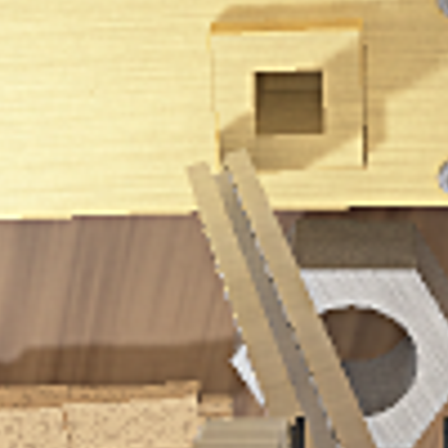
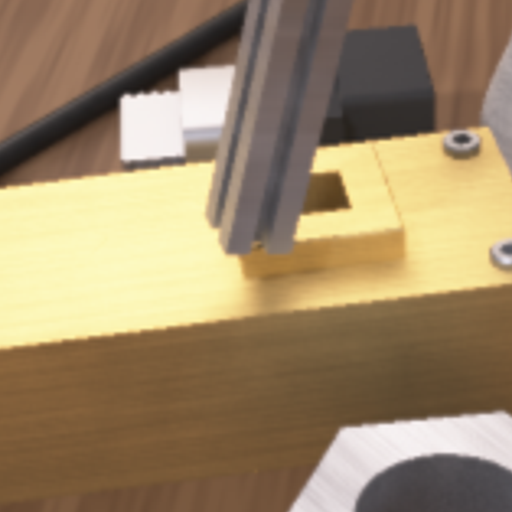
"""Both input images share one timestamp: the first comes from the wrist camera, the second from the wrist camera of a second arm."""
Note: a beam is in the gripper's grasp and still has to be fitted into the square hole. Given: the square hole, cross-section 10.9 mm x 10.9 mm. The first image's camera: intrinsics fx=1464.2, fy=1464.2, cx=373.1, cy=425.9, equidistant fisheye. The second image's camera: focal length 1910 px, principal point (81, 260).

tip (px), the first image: (223, 184)
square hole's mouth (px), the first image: (288, 103)
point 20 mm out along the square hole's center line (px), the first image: (281, 153)
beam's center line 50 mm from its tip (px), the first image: (283, 341)
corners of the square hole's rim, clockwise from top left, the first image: (251, 72), (322, 69), (324, 134), (256, 136)
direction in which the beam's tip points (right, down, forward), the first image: [-0.24, -0.55, 0.80]
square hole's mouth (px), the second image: (309, 194)
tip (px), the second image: (247, 234)
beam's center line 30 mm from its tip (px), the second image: (289, 49)
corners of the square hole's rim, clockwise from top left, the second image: (268, 179), (339, 170), (352, 209), (279, 218)
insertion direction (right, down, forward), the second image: [0.11, 0.81, 0.57]
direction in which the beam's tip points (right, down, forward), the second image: [-0.14, 0.82, 0.56]
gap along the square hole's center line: 2.8 mm
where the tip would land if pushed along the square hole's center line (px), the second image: (248, 250)
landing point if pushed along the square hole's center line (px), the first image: (224, 177)
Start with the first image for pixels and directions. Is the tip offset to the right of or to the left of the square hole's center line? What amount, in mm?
left, 7.9 mm
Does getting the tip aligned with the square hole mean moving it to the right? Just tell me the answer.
yes
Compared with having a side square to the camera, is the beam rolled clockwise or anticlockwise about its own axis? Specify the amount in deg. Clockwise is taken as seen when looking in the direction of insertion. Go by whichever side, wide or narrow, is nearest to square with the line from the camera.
clockwise, 4.0°
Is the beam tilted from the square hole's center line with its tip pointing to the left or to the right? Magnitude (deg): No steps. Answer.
left, 13.9°
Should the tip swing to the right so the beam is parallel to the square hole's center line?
yes
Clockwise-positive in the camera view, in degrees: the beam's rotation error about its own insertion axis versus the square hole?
-10.9°
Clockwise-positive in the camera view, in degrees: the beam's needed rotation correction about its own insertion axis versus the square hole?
10.9°
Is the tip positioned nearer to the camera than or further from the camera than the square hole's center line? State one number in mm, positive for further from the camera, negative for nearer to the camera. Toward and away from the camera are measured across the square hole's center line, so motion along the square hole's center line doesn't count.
14.6
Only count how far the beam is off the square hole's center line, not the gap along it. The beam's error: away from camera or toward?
Away from the camera.
